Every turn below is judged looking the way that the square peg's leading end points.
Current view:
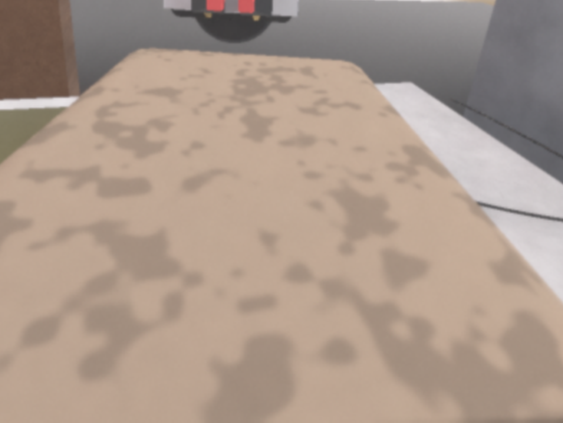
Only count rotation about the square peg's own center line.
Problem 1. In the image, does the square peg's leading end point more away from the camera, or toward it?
Away
